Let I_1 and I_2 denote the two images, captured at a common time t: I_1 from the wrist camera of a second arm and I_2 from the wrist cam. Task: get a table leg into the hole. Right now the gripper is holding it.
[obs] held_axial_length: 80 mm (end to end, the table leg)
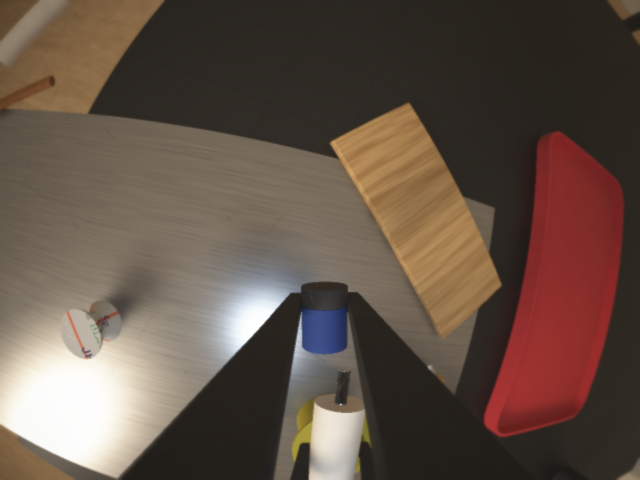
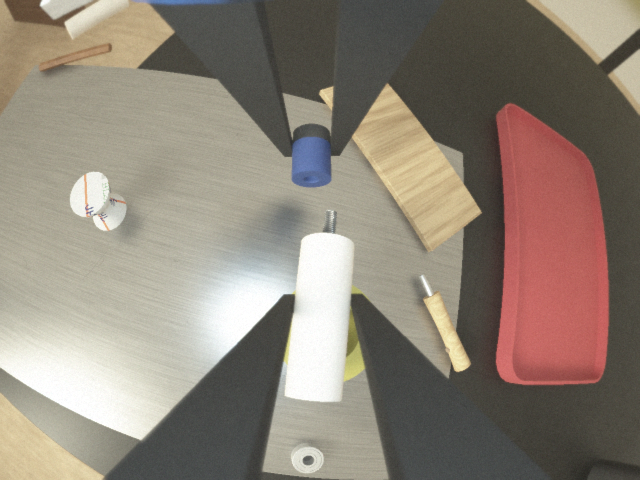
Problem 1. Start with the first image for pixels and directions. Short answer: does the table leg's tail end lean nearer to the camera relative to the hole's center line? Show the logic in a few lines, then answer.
Tip at (344, 369)
50 mm back along its center line: (332, 464)
If it were straight, that would be at (342, 453)
The difference has a component of 12.5 px nearer to the camera
At about 1.3 px/mm, that's 12.5 / 1.3 = 9.6 mm
Its tail end leans asin(9.6 / 50) = 11° that way, so its tip points further from the camera
Answer: Yes

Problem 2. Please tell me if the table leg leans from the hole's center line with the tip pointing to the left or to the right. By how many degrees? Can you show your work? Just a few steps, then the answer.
Tip at (344, 369)
50 mm back along its center line: (332, 464)
If it were straight, that would be at (342, 453)
The difference has a component of 10.0 px to the left
At about 2.07 px/mm, that's 10.0 / 2.07 = 4.8 mm
Its tail end leans asin(4.8 / 50) = 6° that way, so its tip points to the right
Answer: 6° right

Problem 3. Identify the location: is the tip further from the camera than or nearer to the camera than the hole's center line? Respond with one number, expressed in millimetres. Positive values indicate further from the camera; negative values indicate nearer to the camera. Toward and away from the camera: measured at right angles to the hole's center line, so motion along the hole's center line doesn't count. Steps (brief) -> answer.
The first image: tip at (344, 369), hole at (324, 345)
The second image: tip at (330, 212), hole at (311, 179)
Let g be the gap along the axis, d the offset away from the first image's camera, and s the offset to the right in the first image
s ≈ 8.4 mm
In the first image it looks 10.7 mm out along the axis: 0.93 g - 0.37 d + 0.01 s = 10.7
In the second image it looks 14.9 mm out along the axis: 0.91 g + 0.42 d - 0.03 s = 14.9
Solving: g = 13.8 mm, d = 6.1 mm
Answer: 6.1

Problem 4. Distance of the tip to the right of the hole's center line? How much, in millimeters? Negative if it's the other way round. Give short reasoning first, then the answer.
Tip at (344, 369), hole at (324, 345)
Gap along the axis ≈ 13.9 mm
Pushed straight in, it lands at (345, 340)
Its miss has a component of 20.4 px to the right
Scale that way ≈ 2.43 px/mm
Offset = 20.4 / 2.43 = 8.4 mm
Answer: 8.4
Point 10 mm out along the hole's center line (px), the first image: (324, 367)
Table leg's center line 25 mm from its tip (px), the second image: (326, 264)
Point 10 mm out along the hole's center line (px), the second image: (311, 200)
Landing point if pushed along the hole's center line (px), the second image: (330, 184)
